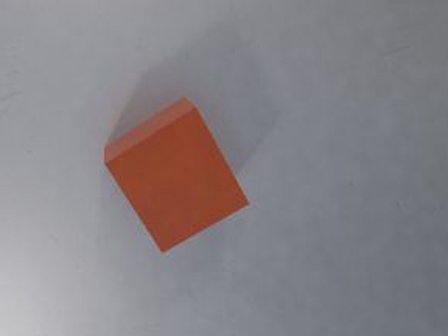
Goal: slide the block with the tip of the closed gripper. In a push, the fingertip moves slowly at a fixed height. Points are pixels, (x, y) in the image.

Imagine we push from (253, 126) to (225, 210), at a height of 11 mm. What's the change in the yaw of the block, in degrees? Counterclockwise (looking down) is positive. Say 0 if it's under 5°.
-34
